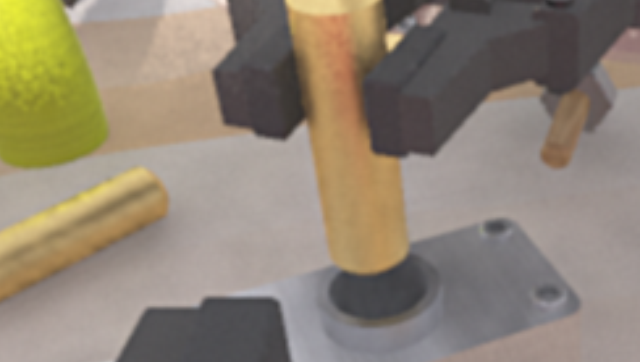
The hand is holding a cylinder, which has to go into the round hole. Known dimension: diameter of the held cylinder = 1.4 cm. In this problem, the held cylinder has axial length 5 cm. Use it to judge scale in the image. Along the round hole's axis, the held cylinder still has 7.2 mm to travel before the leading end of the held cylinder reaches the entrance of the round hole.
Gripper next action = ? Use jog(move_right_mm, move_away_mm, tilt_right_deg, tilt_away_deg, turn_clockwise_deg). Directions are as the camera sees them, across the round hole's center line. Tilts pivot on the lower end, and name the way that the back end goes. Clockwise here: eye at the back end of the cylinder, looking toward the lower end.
jog(0.8, 0.4, 0, 0, 0)
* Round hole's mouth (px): (378,287)
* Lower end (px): (370,256)
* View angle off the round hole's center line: 51.7 degrees
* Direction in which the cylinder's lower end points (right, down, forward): [0.02, 0.78, 0.62]
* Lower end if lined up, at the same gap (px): (374,255)
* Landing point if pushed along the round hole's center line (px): (374,288)
